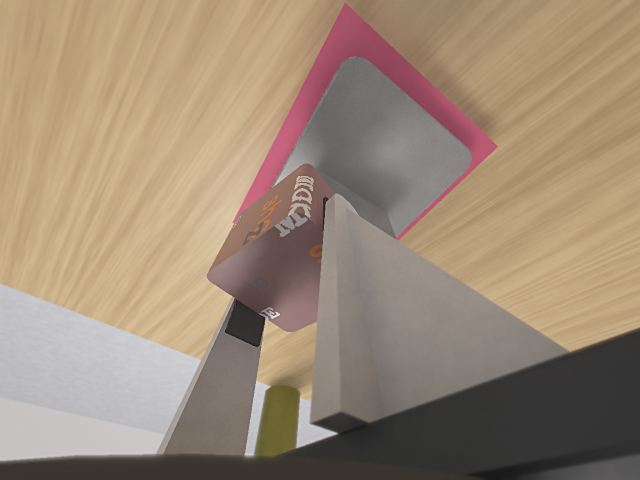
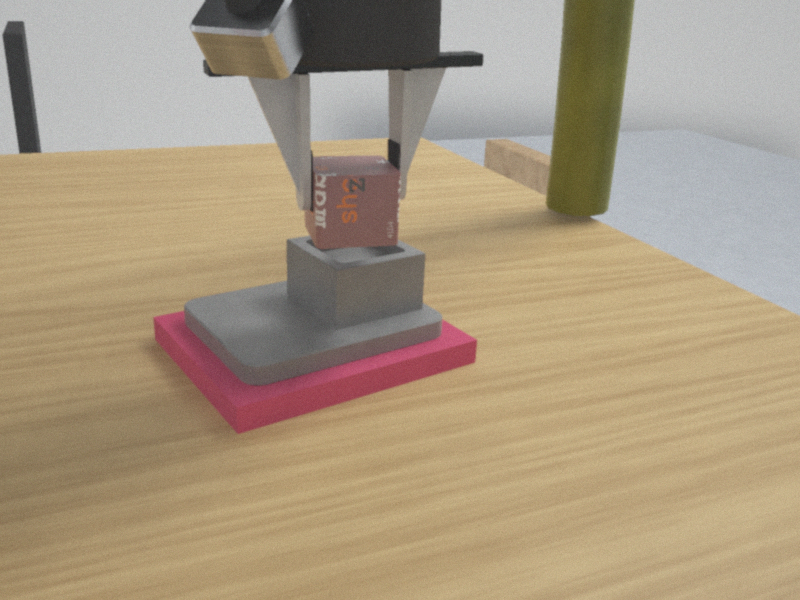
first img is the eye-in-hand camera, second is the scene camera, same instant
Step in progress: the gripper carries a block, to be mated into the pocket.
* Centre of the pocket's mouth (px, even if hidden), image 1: [329, 254]
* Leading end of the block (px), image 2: [350, 234]
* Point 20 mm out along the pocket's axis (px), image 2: [355, 210]

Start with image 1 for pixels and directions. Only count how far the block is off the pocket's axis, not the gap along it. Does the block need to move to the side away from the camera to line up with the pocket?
Yes

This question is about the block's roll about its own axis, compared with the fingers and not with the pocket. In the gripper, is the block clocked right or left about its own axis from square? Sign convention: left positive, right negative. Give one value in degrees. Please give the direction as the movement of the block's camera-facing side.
-8

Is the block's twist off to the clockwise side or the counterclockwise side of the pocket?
clockwise
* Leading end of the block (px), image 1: [302, 224]
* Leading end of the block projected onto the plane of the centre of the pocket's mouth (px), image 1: [304, 203]
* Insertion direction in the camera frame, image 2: [-0.04, 0.92, 0.38]
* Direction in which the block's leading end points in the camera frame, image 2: [-0.04, 0.92, 0.38]
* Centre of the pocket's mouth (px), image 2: [355, 245]
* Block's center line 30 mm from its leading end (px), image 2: [351, 174]
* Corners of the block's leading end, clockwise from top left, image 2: [303, 223], [379, 220], [399, 245], [316, 249]
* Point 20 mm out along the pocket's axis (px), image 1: [329, 280]
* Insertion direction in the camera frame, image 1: [0.00, -0.61, 0.80]
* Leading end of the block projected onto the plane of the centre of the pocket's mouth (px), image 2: [349, 268]
